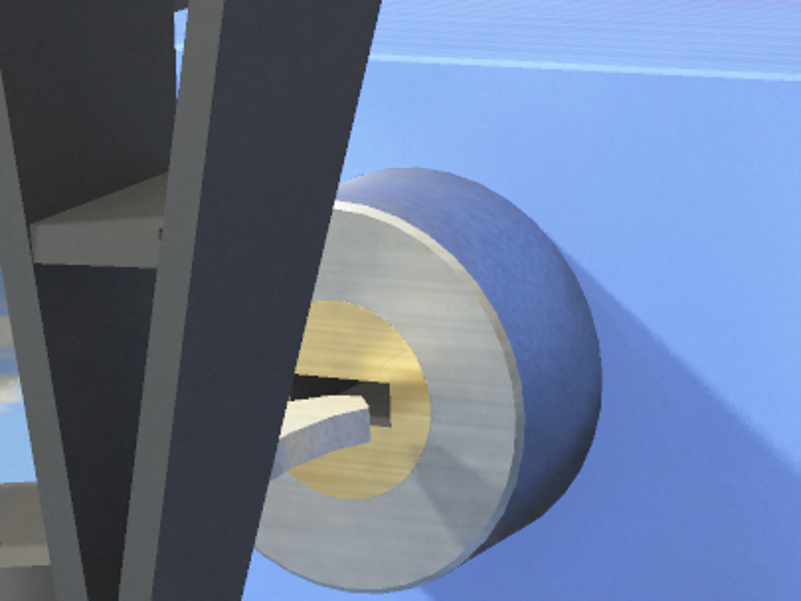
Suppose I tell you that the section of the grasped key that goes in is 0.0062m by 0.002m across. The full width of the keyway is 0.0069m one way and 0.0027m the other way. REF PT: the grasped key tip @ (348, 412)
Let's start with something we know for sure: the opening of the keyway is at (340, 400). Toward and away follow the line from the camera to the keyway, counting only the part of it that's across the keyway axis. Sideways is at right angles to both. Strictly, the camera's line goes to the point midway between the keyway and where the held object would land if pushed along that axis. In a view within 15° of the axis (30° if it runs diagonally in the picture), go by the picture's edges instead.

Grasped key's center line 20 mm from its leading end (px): (182, 483)
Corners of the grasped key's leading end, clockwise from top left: (333, 395), (361, 396), (363, 430), (335, 429)
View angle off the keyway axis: 32.5°
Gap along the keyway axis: 0.0023 m
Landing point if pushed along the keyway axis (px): (366, 403)
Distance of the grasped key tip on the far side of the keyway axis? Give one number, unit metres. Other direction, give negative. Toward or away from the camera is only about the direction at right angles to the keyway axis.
-0.0016
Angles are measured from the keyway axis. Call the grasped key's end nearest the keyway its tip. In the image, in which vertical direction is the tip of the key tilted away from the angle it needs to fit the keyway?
Down
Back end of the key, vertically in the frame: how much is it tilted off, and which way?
1.6°, up
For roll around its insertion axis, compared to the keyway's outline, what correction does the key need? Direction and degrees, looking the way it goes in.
Clockwise 2.4°
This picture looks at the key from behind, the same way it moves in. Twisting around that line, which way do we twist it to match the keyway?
Clockwise.
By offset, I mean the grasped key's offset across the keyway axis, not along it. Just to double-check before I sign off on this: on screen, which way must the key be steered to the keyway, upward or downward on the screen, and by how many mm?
Upward, 0.9 mm
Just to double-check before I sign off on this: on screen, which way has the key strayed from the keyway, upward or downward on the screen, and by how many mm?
Downward, 0.9 mm
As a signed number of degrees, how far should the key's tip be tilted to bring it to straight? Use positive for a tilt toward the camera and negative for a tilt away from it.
+3.4°
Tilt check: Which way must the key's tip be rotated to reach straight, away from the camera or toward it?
The tip must be rotated 3.4° toward the camera.
